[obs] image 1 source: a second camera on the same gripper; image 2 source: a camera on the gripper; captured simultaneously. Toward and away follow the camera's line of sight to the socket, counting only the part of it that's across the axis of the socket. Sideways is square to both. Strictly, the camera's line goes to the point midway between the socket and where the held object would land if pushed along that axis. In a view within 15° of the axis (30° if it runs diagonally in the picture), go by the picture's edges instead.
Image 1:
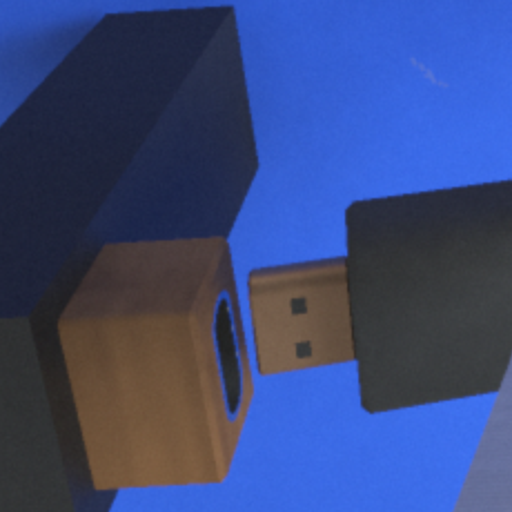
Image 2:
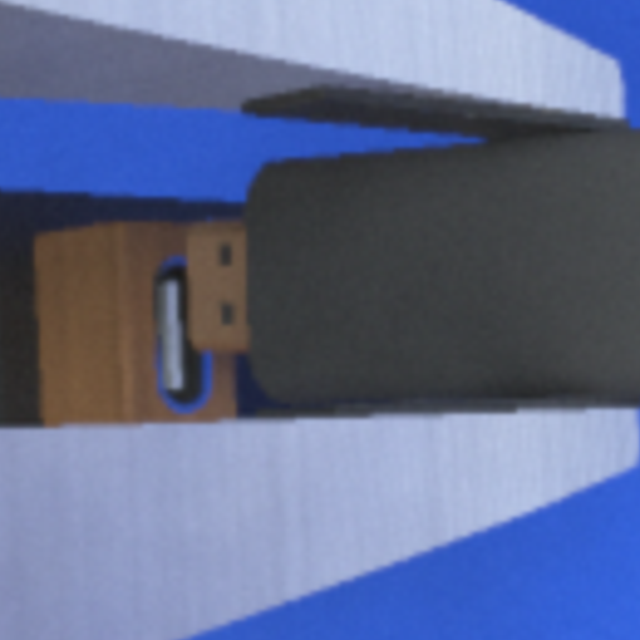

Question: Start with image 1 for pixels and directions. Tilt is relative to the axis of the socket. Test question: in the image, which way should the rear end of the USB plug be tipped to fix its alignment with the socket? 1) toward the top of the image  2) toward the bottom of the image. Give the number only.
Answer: 2
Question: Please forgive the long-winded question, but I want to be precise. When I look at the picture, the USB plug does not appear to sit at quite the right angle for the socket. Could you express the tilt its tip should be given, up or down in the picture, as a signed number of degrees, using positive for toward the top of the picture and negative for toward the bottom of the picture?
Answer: +5.3°
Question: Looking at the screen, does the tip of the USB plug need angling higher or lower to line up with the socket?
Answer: Higher
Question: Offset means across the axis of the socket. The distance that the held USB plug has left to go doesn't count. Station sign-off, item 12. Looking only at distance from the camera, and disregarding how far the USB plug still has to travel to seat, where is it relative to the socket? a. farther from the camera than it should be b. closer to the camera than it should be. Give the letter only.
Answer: b
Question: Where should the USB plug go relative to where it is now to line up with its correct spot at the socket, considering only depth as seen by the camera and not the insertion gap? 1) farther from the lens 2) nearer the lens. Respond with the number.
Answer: 1
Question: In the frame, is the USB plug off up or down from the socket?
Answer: up
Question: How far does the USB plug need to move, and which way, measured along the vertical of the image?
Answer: 2.0 mm toward the bottom
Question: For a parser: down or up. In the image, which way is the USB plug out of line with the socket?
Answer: up
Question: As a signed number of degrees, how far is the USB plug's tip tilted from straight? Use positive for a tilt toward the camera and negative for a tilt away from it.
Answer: +9.2°
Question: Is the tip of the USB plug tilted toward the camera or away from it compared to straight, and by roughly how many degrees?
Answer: Toward the camera, 9.2°
